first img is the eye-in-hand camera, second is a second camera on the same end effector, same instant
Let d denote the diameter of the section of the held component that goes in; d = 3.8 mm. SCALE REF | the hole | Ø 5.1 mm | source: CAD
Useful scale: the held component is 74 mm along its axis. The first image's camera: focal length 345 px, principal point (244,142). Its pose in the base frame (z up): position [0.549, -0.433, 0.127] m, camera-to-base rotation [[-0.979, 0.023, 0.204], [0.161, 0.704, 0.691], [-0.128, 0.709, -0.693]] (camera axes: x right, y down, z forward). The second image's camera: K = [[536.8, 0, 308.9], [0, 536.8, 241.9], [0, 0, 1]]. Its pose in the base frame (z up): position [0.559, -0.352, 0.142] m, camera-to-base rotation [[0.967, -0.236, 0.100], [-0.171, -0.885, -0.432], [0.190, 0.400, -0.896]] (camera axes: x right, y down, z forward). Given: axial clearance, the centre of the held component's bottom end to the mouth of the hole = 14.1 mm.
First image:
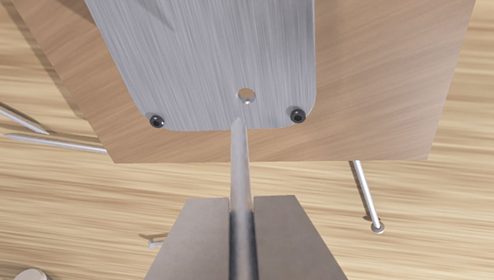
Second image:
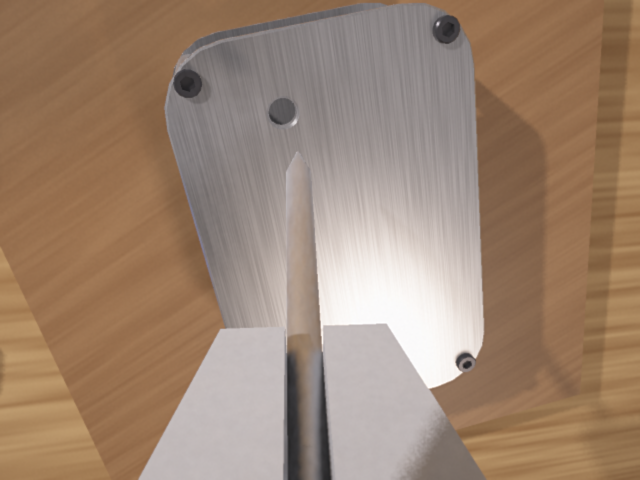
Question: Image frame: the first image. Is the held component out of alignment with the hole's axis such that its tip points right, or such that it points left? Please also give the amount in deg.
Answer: Left, 6°
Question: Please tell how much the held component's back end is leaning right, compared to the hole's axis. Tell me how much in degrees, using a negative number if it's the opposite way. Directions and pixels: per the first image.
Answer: 6
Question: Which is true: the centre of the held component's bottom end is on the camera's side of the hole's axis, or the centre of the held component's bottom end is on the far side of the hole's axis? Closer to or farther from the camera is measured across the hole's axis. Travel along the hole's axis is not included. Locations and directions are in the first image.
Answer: Camera's side
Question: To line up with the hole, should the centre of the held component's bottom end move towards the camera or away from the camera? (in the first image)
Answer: Away
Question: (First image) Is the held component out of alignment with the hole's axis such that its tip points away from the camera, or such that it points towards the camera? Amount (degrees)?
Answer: Away, 19°
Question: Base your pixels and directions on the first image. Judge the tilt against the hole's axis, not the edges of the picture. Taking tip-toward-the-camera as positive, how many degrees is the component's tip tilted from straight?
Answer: -19 degrees
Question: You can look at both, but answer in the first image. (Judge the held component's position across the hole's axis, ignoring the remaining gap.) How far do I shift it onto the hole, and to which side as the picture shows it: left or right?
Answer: 0.7 mm to the right
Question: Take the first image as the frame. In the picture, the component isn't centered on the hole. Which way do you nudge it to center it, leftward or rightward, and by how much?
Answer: Rightward, 0.7 mm
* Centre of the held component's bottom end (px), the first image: (238,118)
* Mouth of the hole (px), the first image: (245,95)
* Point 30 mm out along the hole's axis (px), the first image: (229,174)
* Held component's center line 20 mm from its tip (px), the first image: (239,156)
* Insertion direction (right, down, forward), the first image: [0.13, -0.71, 0.69]
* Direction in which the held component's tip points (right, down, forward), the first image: [-0.03, -0.46, 0.89]
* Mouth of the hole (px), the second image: (283,112)
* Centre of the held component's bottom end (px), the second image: (297,153)
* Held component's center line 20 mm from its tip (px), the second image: (300,238)
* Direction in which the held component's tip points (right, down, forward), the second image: [-0.03, -0.67, 0.74]
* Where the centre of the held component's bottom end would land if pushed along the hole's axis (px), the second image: (284,133)
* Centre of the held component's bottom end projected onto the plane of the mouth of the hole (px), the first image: (245,85)
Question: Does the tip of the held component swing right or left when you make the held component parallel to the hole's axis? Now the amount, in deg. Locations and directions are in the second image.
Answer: Left, 8°
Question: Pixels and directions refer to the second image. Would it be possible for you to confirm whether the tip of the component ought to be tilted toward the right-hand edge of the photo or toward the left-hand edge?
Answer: It ought to be tilted toward the left-hand edge.
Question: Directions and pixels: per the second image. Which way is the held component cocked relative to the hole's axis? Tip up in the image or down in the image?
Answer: Up
